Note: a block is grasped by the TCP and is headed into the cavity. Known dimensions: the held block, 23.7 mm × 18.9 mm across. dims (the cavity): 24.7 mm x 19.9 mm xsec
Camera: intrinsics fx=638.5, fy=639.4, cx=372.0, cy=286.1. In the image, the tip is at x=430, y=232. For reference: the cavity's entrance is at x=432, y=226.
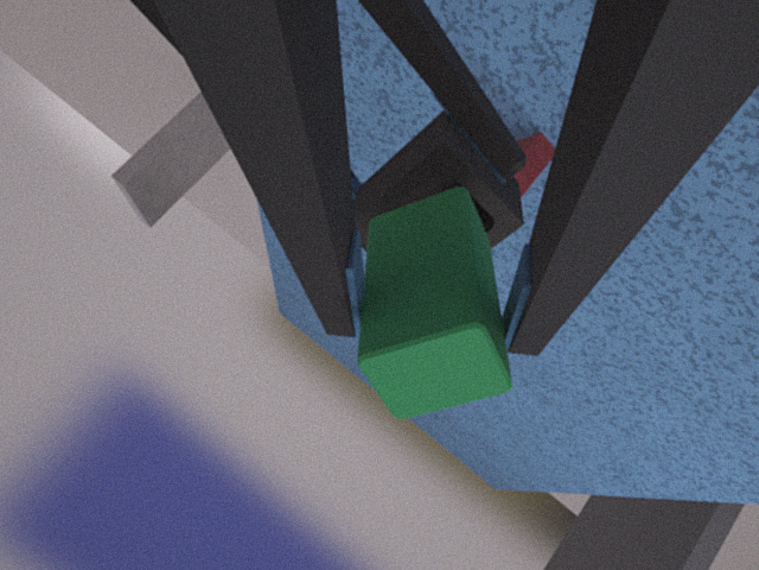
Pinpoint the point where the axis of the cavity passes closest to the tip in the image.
x=430, y=240
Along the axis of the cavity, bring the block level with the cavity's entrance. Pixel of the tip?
x=431, y=219
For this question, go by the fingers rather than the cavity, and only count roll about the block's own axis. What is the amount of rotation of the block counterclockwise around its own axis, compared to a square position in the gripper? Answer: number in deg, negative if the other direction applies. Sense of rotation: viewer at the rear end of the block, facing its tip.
25
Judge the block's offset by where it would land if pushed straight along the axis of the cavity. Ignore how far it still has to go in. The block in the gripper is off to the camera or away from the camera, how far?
To the camera, 2.0 mm.
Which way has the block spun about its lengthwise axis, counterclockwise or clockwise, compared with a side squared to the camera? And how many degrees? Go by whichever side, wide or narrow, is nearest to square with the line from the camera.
20 degrees counterclockwise
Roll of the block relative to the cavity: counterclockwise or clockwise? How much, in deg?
22 degrees clockwise
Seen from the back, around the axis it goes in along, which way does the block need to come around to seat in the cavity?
Counterclockwise
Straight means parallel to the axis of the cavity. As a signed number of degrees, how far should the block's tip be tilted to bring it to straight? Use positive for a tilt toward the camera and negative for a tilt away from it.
-5°
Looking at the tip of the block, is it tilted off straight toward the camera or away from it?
Toward
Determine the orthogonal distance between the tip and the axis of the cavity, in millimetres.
2.0
